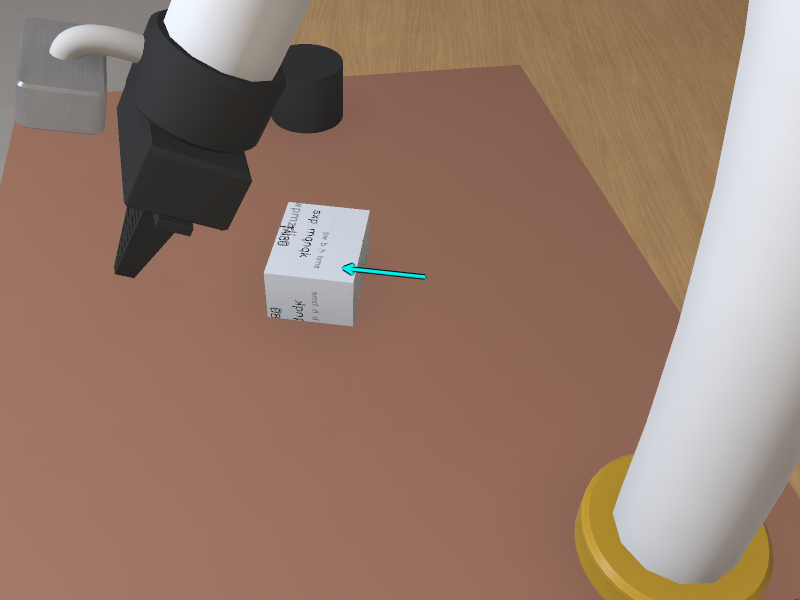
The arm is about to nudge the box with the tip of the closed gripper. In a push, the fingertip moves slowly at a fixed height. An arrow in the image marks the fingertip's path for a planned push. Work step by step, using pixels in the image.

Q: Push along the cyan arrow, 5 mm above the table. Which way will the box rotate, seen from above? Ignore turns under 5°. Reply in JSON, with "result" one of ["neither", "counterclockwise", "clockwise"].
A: Center of mass: (319, 262)
Path: (424, 276) to (344, 268)
Looking along the push, its line passes 12 mm right of the center of mass.
Pushing on the right turns it counterclockwise.
Answer: {"result": "counterclockwise"}
